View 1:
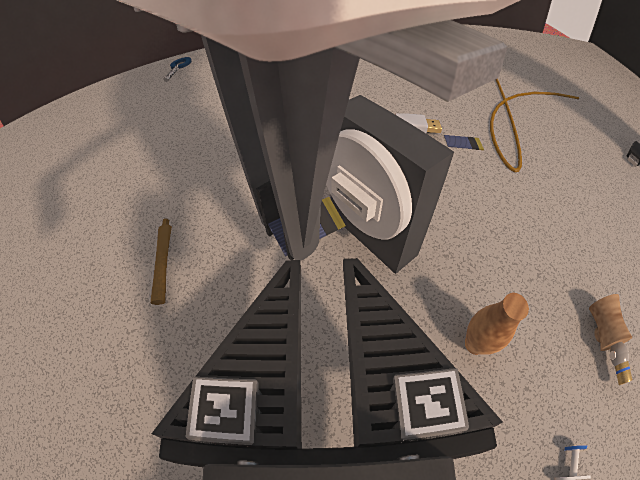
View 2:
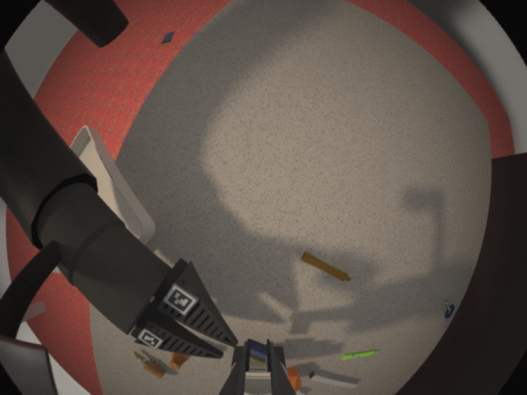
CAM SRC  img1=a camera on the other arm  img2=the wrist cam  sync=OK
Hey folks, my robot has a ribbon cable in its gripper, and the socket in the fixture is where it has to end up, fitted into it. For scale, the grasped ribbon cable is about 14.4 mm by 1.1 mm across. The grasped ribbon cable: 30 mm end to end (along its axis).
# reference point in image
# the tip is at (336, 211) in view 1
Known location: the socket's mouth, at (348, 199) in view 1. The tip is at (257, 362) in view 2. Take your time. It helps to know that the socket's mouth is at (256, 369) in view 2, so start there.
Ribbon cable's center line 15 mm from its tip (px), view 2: (258, 352)
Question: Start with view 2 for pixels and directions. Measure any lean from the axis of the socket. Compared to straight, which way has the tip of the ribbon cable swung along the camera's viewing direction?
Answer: Away from the camera
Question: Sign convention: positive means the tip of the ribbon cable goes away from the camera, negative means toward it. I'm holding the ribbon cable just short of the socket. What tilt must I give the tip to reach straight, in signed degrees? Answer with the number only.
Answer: -9
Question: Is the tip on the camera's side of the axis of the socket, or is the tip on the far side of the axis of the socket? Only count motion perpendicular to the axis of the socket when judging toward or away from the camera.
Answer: Far side
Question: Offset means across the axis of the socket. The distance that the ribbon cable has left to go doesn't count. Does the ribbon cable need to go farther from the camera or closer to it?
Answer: Closer to the camera, by 3.3 mm.
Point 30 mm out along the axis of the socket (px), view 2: (257, 346)
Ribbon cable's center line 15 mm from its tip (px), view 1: (307, 225)
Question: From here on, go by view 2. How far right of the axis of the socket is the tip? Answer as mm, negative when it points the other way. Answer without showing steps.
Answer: 0.3
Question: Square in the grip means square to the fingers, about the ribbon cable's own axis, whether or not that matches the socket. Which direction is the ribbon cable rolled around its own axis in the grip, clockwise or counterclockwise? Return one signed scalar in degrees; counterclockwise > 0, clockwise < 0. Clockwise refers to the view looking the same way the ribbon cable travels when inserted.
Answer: -28
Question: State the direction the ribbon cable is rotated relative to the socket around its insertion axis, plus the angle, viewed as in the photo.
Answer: clockwise, 28°
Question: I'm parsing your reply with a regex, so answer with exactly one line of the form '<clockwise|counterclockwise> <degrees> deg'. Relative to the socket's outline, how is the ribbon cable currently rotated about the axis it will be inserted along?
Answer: clockwise 28 deg
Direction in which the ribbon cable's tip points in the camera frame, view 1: [0.79, -0.40, 0.46]
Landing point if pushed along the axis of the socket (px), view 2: (257, 366)
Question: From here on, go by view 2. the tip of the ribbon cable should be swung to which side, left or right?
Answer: right
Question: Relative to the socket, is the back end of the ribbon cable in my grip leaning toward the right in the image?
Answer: Yes
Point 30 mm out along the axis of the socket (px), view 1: (291, 236)
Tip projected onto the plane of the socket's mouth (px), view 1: (348, 204)
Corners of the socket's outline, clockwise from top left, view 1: (336, 187), (361, 208), (361, 211), (336, 191)
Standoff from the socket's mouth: 6.4 mm
